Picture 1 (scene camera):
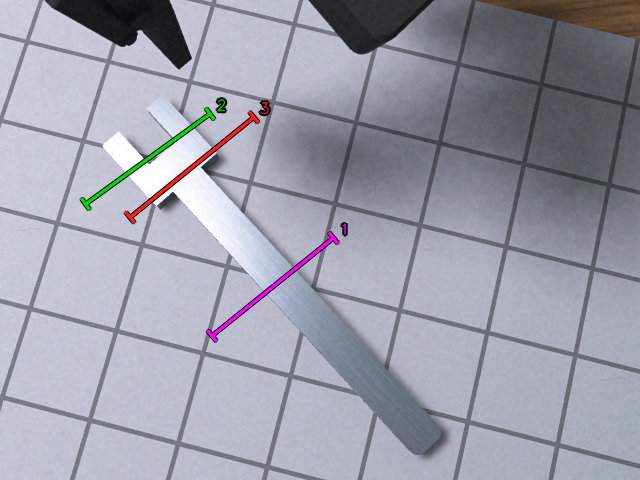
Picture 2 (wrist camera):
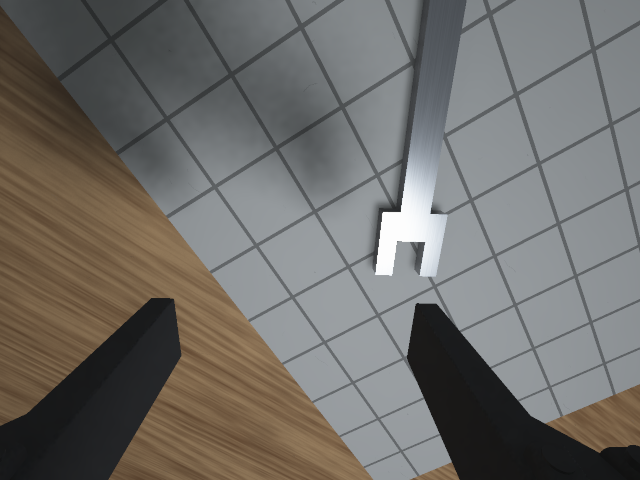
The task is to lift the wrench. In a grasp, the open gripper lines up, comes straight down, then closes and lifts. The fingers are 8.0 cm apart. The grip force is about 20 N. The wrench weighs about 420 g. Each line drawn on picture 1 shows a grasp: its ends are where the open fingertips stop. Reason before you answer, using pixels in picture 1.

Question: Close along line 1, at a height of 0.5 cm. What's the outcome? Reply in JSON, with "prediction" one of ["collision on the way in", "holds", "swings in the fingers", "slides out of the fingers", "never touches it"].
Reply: Open fingertips: (212, 335) and (333, 237)
Way in: clear.
The fingers overlap it by 0.6 cm from their tips.
Width at the pads: 1.9 cm
Once gripped, the pads press on it head-on.
Weight: about 420 g
Center of mass: (263, 263), 1.2 cm horizontally from the middle of where it's gripped
The pads can hold that.
Answer: {"prediction": "holds"}
